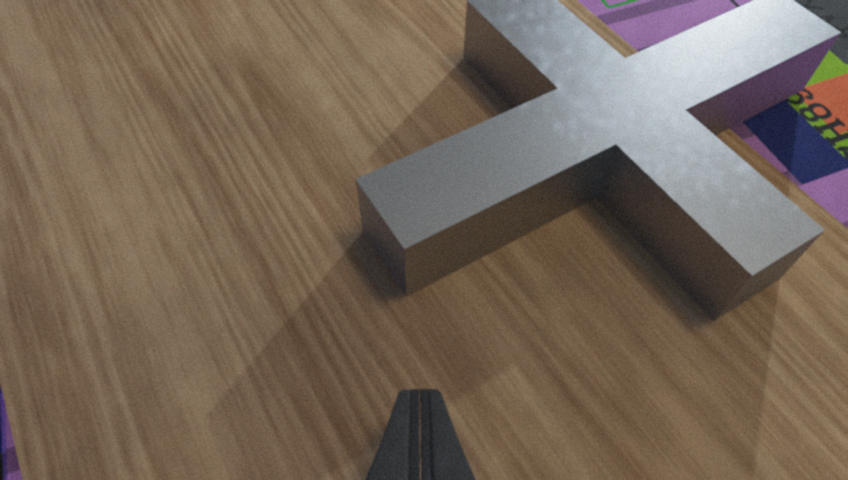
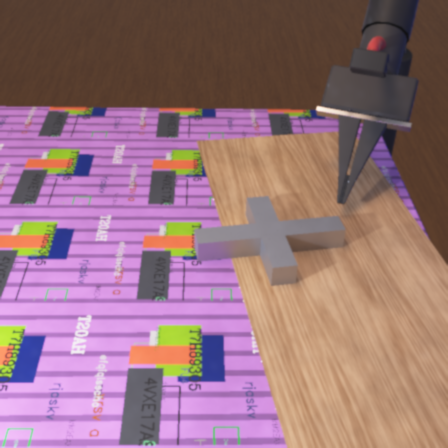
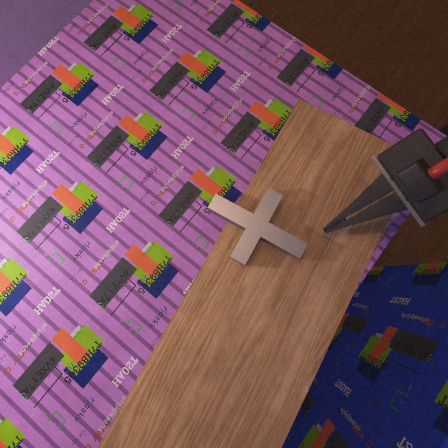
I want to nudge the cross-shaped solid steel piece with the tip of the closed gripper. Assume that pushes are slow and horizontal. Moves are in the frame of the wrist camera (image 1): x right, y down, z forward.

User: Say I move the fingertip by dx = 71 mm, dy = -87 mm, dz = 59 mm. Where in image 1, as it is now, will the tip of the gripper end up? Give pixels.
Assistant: [639, 82]

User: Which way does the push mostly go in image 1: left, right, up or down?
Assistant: up

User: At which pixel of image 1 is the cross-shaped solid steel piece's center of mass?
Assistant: [610, 128]

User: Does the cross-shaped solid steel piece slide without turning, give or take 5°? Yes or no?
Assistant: Yes
